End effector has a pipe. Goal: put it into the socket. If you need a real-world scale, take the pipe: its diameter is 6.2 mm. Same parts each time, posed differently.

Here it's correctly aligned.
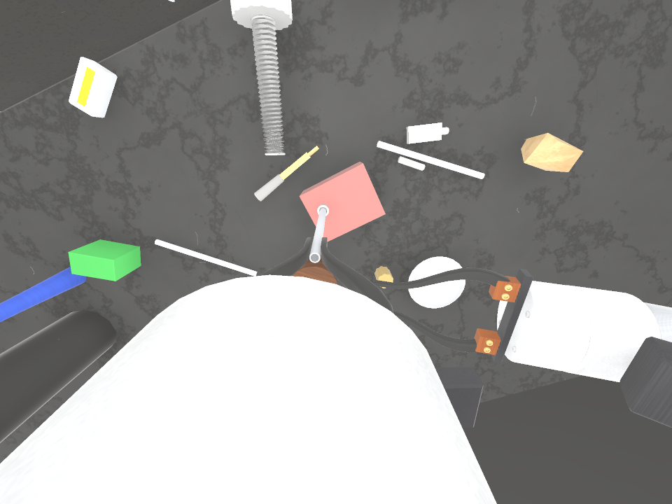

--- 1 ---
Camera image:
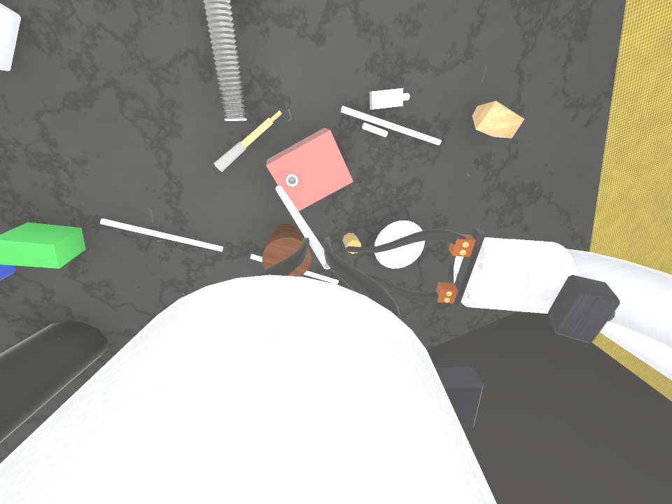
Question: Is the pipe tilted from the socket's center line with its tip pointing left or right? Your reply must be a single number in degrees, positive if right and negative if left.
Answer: -12.6

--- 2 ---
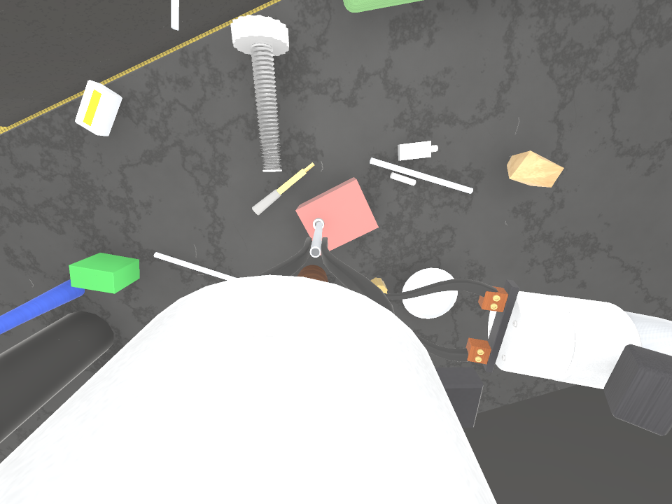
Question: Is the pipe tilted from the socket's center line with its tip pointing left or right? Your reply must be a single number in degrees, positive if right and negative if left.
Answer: -1.4

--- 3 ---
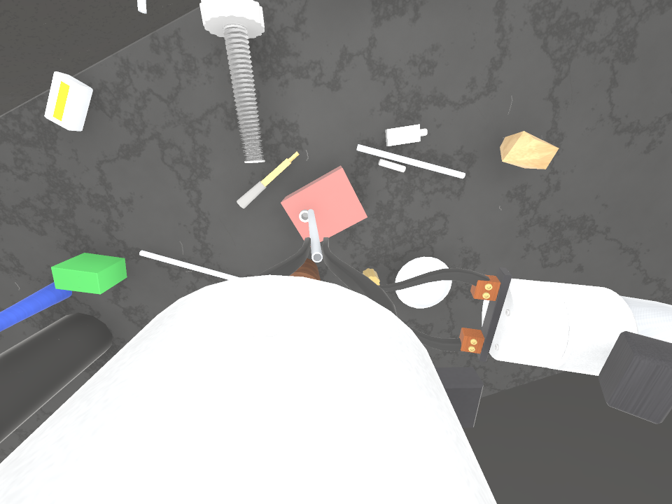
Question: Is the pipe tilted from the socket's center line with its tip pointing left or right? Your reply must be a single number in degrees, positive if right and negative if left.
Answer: -5.2

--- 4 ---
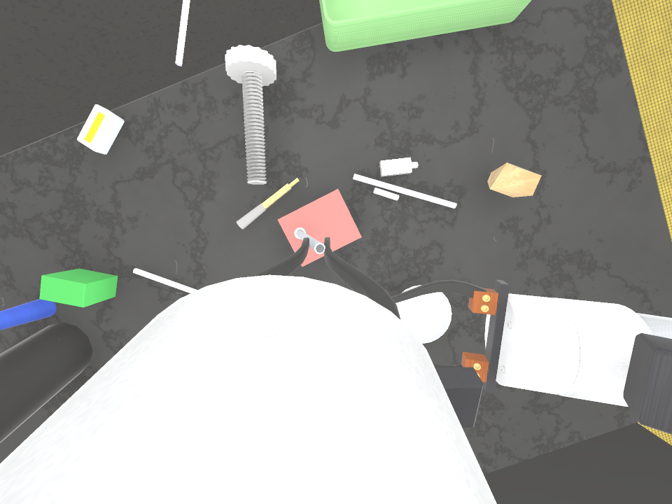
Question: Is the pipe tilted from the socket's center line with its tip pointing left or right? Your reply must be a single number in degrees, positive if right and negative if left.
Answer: -12.9

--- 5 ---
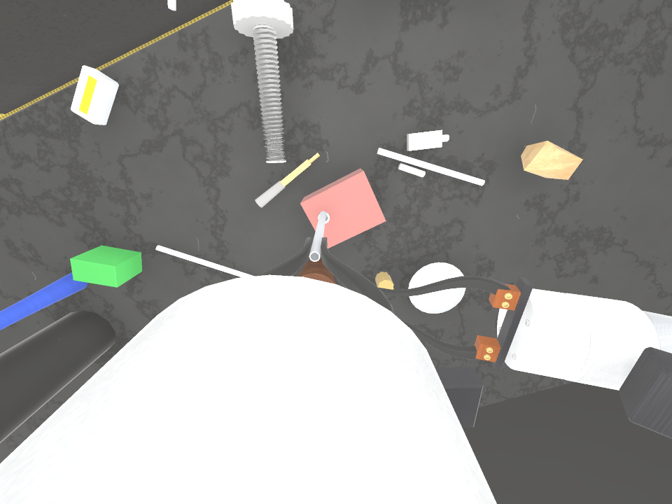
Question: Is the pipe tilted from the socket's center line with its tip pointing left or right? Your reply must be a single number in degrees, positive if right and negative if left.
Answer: 0.1

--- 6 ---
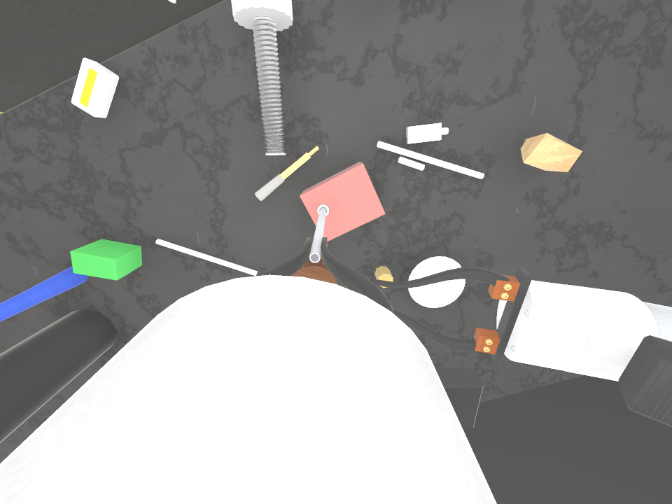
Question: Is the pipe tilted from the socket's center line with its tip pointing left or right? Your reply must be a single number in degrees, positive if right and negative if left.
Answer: -0.2

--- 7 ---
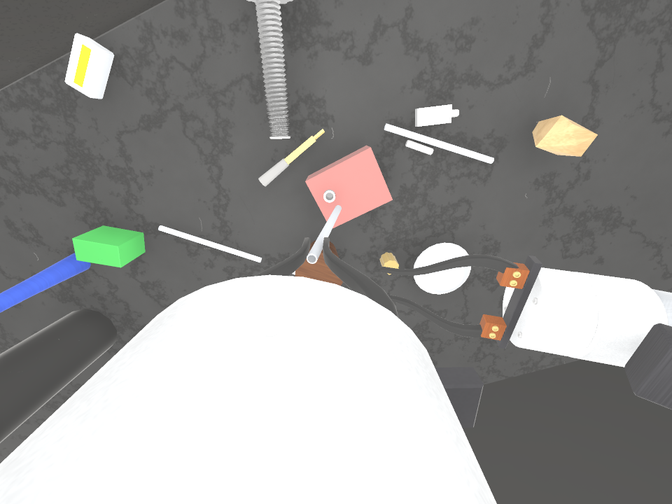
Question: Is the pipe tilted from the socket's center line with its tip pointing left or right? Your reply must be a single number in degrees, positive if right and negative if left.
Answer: 8.0
